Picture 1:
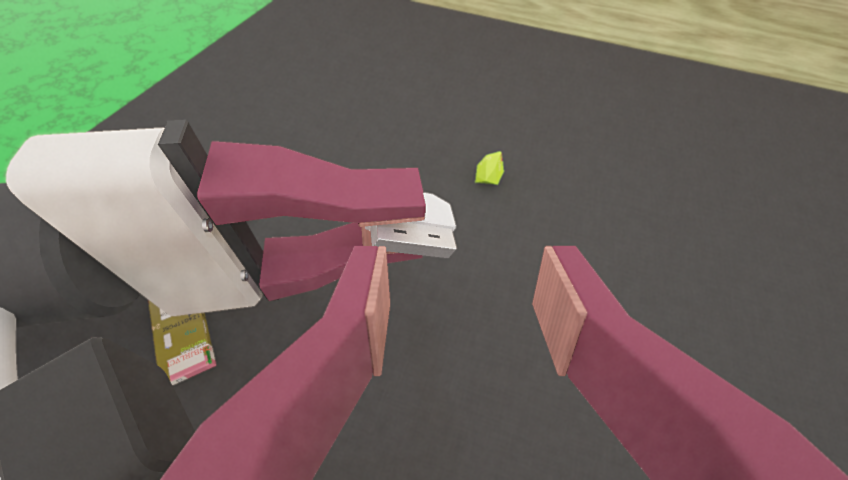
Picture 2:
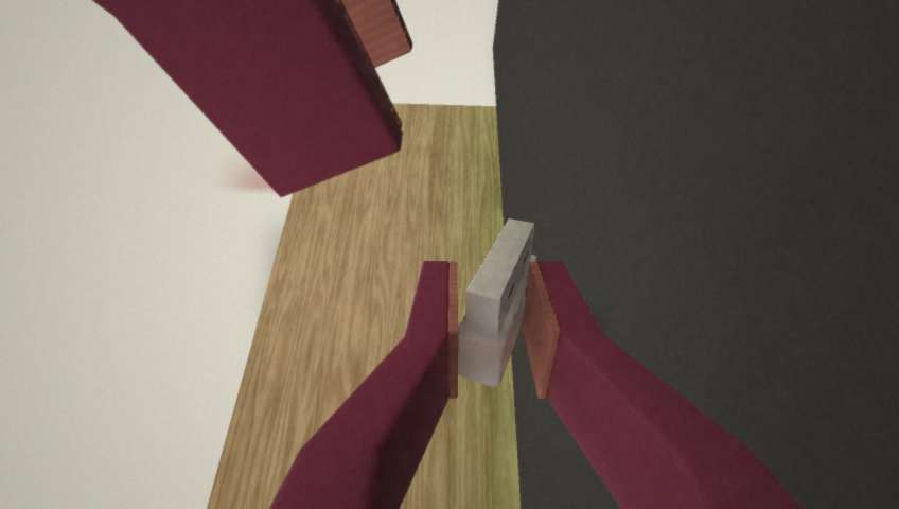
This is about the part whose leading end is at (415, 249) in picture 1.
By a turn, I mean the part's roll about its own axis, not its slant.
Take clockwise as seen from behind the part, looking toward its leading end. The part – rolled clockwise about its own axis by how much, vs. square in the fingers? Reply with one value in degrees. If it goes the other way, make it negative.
-22

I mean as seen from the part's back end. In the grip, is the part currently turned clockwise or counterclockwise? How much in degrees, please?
counterclockwise, 22°

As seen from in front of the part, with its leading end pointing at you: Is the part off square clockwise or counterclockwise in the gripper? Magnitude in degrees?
clockwise, 22°
